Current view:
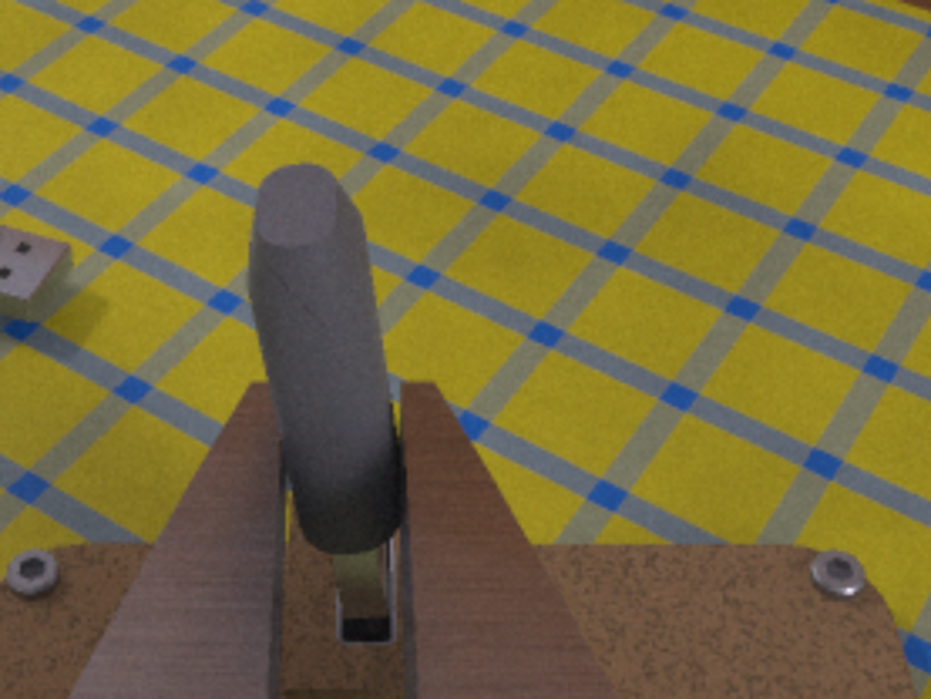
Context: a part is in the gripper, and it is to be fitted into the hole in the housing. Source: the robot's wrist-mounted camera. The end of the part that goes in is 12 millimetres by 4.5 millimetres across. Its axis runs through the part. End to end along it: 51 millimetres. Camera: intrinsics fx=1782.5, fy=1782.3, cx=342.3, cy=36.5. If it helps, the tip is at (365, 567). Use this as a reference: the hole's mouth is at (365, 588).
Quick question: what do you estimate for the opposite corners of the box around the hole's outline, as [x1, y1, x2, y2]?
[340, 537, 392, 641]
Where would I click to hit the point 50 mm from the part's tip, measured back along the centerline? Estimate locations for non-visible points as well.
(297, 208)
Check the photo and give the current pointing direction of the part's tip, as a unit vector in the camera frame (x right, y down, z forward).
[0.12, 0.78, 0.61]
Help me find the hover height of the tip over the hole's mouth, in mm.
2.5 mm
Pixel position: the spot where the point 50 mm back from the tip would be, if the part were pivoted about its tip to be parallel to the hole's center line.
(369, 188)
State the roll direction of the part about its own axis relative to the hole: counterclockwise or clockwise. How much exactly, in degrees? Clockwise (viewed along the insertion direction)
counterclockwise, 0.1°
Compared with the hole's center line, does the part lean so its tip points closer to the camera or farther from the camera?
farther
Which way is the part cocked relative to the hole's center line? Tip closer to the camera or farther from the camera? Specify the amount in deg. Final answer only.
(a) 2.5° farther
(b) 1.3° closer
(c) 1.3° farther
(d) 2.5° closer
a
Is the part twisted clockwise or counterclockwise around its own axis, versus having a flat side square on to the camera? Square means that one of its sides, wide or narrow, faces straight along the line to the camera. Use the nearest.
clockwise
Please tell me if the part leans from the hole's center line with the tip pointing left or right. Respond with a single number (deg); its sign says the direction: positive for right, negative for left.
6.9
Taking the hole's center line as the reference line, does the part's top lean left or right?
left
